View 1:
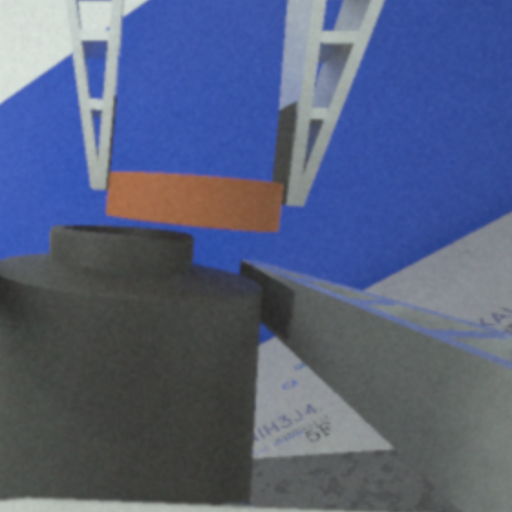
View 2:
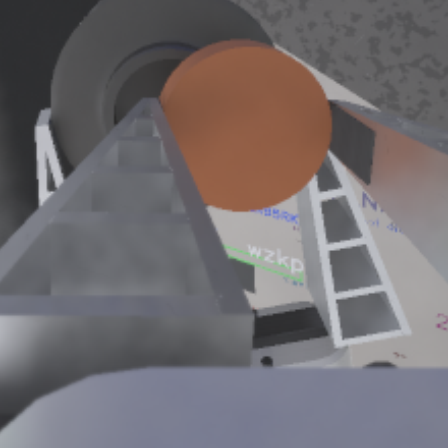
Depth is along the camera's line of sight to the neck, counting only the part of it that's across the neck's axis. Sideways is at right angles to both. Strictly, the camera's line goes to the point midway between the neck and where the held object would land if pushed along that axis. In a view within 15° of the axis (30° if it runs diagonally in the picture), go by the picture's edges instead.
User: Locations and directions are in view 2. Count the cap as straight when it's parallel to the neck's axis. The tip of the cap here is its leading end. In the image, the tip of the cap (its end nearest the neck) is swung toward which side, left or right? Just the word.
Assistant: left

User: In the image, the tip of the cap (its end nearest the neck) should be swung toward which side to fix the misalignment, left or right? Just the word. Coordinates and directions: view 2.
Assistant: right

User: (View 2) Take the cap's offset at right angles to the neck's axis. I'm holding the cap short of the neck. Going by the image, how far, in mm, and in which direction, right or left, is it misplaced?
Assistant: 20.3 mm, right

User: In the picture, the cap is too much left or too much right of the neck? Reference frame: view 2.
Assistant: Too much right

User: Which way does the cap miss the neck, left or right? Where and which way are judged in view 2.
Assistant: right
